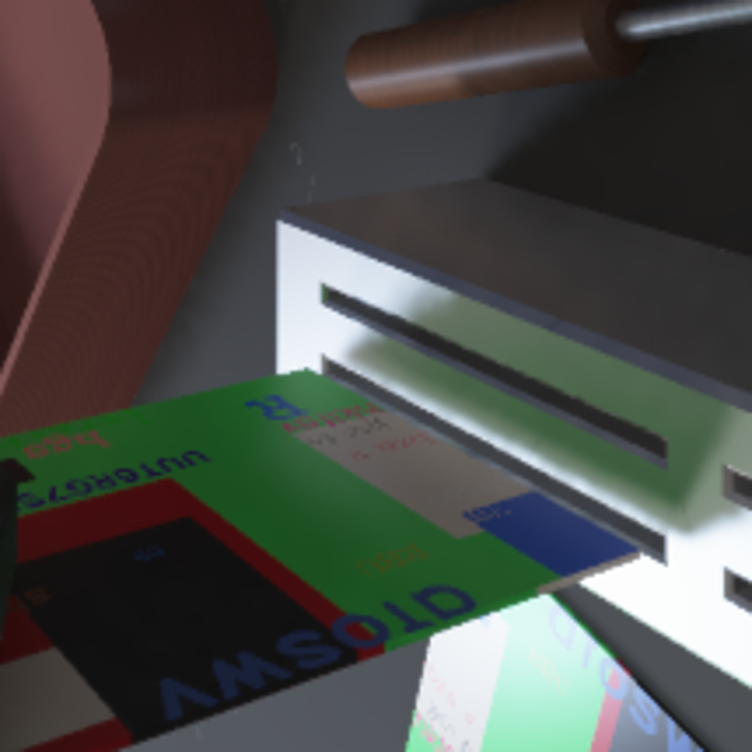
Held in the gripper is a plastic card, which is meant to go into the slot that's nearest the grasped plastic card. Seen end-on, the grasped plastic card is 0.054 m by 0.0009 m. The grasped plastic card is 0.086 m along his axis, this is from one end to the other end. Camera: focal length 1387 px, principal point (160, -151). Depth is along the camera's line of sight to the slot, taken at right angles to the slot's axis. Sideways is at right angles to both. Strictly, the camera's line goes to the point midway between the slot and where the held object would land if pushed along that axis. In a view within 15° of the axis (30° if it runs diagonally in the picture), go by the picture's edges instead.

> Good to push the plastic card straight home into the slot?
Yes. It's lined up and straight, so slide it straight in.
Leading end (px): (451, 448)
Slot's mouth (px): (466, 443)
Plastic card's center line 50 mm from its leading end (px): (48, 561)
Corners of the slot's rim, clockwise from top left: (324, 359), (657, 537), (657, 556), (324, 373)
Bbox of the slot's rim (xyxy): [324, 359, 657, 556]
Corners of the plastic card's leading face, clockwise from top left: (315, 370), (631, 543), (631, 552), (315, 377)
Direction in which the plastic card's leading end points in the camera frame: [0.87, 0.00, 0.50]
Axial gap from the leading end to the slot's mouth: 3 mm
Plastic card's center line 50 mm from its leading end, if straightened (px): (48, 561)
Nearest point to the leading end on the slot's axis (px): (449, 447)
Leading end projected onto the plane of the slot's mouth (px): (468, 443)
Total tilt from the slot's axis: 0°
